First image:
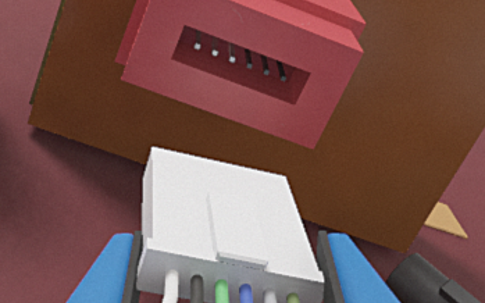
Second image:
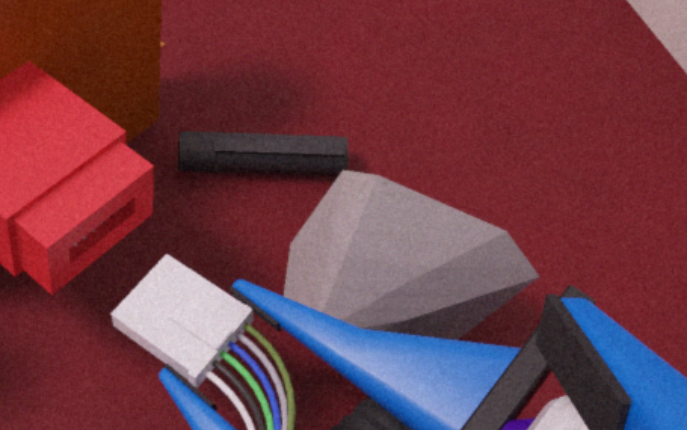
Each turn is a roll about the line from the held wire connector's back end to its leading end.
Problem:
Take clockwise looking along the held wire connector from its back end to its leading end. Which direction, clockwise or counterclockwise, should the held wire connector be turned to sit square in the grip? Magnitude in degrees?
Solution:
counterclockwise, 17°

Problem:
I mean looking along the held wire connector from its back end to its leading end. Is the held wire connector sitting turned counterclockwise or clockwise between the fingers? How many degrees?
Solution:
clockwise, 17°

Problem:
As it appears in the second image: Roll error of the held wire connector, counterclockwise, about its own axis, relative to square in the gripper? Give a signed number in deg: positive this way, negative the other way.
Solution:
-17
